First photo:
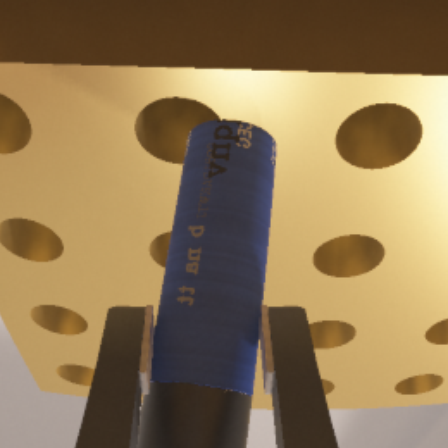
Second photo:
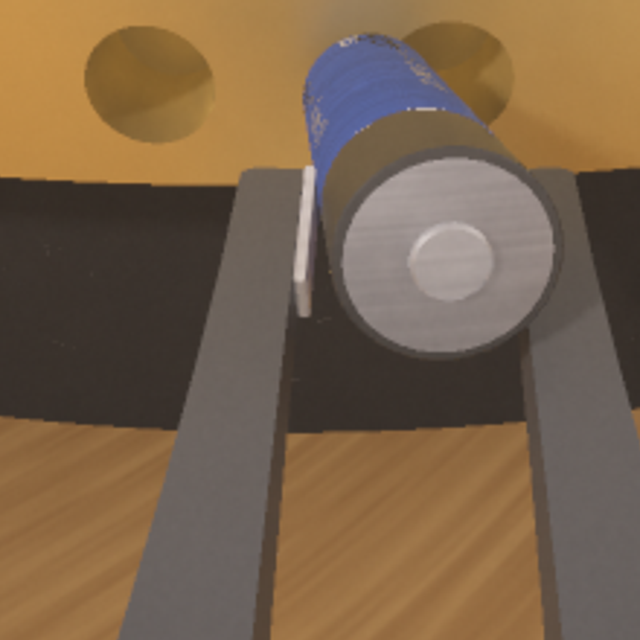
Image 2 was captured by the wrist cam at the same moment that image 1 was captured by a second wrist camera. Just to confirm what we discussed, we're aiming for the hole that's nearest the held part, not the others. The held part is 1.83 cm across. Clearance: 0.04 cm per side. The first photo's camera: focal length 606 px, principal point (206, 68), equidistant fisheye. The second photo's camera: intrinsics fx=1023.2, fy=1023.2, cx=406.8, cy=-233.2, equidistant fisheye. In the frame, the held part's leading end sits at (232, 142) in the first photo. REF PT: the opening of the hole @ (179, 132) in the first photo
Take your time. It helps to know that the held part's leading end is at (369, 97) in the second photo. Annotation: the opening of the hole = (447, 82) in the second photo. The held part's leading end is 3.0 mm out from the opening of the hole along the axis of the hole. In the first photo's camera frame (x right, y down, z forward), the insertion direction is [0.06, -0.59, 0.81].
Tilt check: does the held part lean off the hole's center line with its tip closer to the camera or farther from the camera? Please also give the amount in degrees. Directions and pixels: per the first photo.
17° closer
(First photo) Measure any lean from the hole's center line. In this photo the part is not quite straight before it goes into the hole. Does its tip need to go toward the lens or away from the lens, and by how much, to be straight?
Away from the lens, 17°
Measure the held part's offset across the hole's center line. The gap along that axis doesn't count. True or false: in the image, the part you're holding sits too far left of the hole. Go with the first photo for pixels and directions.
False
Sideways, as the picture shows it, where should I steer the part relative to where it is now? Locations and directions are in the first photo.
Further left
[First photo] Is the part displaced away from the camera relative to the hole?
No
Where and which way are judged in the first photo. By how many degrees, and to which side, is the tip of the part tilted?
3° to the right
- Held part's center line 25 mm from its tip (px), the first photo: (217, 257)
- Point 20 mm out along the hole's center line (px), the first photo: (169, 203)
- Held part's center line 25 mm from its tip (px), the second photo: (389, 140)
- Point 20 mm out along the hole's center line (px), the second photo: (463, 154)
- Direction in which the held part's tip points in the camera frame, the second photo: [-0.13, 0.12, 0.98]
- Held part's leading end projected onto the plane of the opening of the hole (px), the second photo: (368, 88)
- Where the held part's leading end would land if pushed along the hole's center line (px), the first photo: (232, 132)
